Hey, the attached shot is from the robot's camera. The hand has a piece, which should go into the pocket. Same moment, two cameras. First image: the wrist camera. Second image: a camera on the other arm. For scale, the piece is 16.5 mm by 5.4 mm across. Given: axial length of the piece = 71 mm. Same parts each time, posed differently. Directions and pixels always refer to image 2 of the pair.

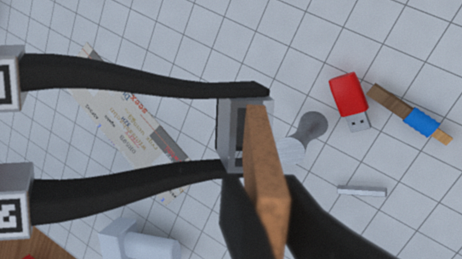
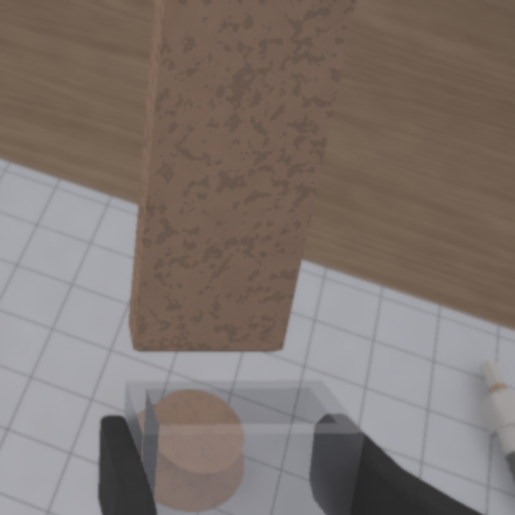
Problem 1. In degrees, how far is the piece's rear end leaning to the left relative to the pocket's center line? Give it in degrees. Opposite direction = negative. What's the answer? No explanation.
-3
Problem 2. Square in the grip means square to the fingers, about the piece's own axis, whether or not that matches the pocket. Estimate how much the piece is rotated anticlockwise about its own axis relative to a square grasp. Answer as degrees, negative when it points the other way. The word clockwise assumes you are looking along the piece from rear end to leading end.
0
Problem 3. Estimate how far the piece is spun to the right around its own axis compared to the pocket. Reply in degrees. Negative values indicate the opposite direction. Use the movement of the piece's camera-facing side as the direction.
-2
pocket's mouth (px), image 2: [237, 405]
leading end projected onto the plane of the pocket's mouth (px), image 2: [196, 411]

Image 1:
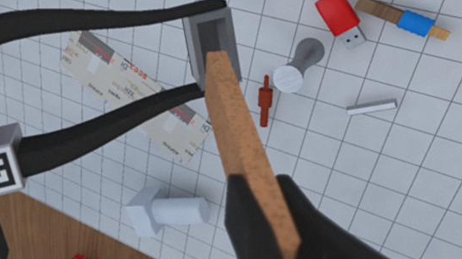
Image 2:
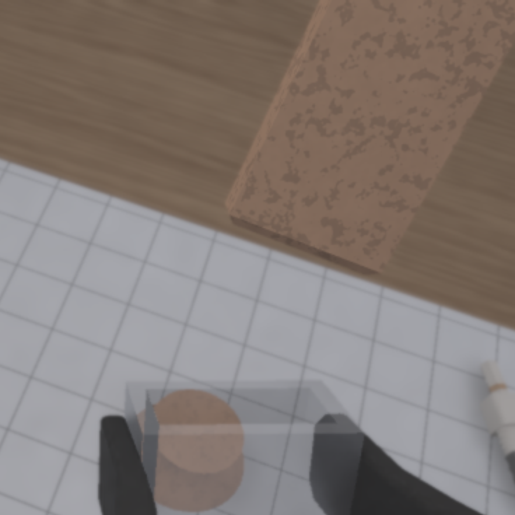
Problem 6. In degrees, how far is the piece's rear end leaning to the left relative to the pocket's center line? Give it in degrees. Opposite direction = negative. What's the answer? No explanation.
-19
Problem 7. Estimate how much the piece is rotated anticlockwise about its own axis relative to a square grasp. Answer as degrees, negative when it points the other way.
4
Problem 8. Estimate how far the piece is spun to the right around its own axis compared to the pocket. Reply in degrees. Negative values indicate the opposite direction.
-9
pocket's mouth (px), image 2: [237, 405]
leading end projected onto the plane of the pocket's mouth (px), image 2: [272, 423]

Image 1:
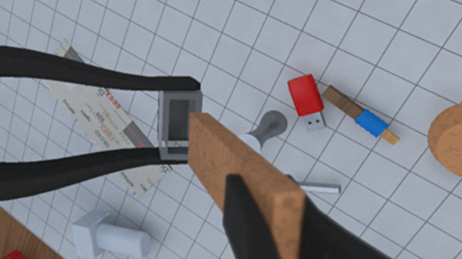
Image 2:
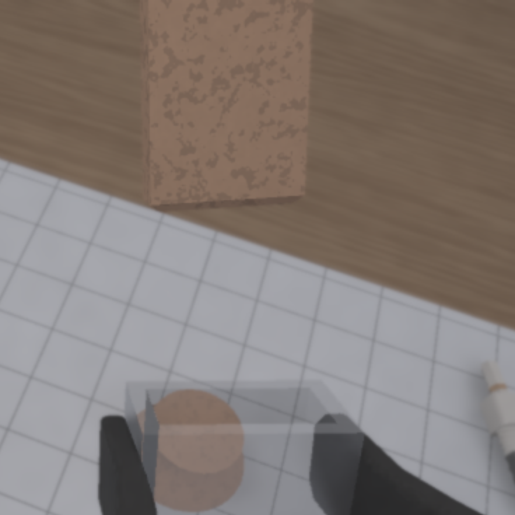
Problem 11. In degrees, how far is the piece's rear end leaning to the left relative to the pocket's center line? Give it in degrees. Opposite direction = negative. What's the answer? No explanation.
5
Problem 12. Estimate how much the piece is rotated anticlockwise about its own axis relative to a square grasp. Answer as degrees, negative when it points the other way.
0
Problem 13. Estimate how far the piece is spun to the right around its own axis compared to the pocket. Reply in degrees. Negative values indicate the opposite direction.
0
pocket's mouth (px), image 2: [237, 405]
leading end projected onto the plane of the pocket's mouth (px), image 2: [202, 397]

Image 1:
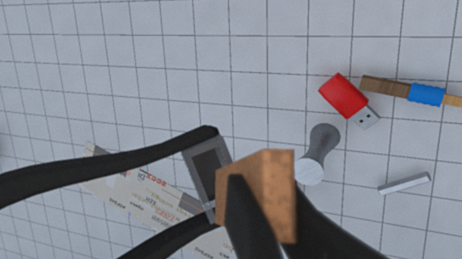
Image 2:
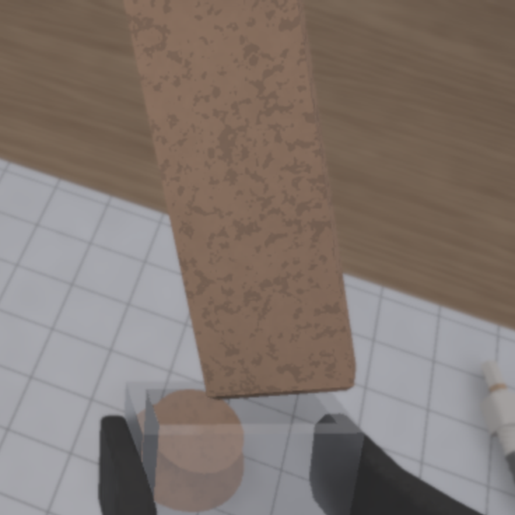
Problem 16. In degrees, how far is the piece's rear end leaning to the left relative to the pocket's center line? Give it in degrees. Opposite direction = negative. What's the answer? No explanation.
15
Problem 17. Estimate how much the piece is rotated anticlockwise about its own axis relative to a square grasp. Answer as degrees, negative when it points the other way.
-1
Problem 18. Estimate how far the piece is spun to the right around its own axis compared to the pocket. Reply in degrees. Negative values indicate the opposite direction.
-24
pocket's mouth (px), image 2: [237, 405]
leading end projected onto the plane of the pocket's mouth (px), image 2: [279, 405]

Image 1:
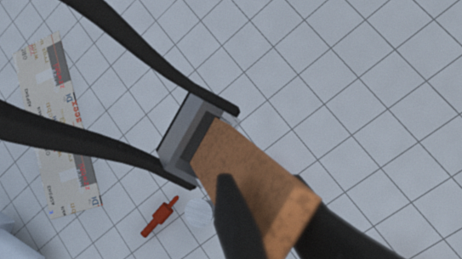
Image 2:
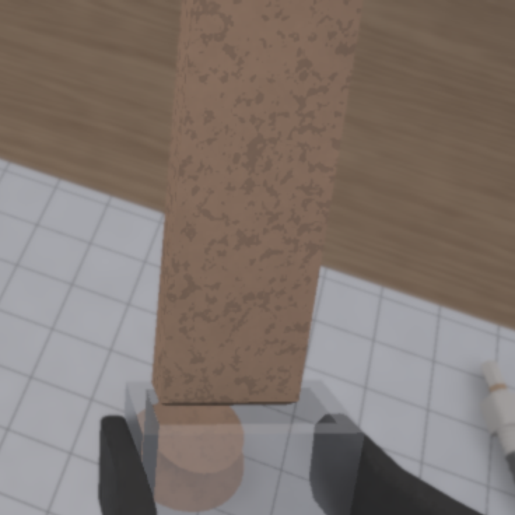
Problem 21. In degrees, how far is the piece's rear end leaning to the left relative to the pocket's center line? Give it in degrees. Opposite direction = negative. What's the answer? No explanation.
-1
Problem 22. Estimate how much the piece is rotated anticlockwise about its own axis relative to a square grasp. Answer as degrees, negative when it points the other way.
-27
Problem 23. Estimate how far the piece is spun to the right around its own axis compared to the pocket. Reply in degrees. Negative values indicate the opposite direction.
1
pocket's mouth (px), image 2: [237, 405]
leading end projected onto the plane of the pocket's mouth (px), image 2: [222, 400]

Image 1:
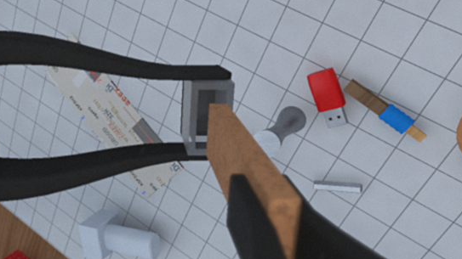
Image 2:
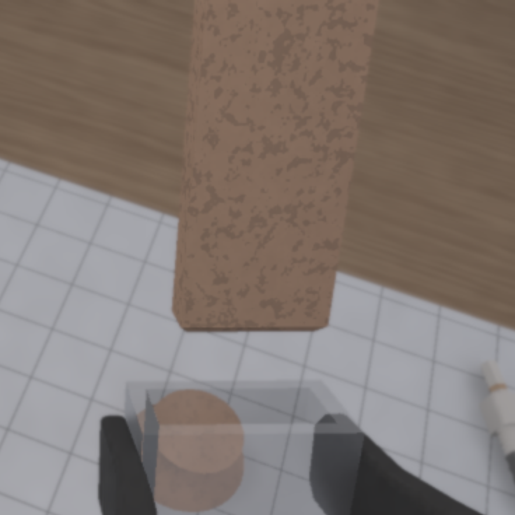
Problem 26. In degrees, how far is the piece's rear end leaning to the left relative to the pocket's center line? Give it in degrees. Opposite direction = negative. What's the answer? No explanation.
0
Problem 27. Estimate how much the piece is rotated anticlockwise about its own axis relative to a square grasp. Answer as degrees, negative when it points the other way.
0
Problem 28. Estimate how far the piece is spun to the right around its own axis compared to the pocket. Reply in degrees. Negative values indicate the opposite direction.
0
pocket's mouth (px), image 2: [237, 405]
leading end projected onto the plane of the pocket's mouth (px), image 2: [237, 405]
